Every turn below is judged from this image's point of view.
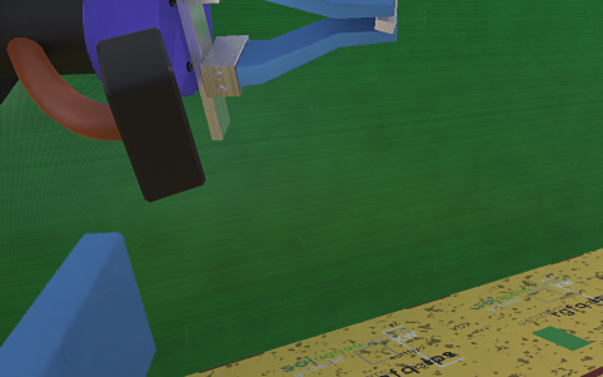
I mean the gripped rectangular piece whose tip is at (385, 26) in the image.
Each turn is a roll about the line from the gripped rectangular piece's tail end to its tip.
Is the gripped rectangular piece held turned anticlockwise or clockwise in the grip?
Clockwise
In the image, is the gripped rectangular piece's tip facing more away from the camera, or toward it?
Toward
